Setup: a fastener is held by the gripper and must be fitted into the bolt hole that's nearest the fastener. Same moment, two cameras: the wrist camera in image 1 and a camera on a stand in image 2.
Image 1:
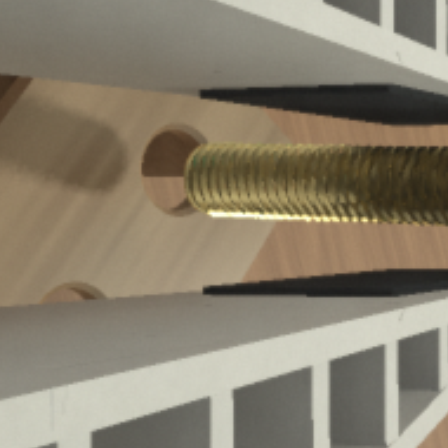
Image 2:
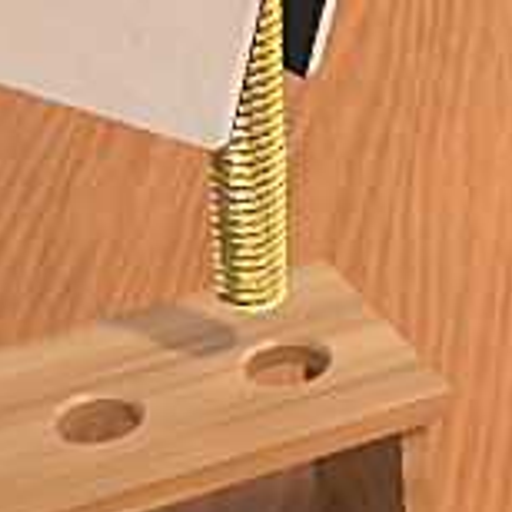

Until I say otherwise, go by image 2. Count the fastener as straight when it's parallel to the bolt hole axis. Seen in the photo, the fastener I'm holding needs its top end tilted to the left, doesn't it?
Yes

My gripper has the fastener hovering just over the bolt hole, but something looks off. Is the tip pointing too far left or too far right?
Too far left.

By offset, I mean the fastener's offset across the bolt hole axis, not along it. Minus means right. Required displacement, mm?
-2.9 mm

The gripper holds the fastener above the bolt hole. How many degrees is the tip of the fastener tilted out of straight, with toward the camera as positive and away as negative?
-4°
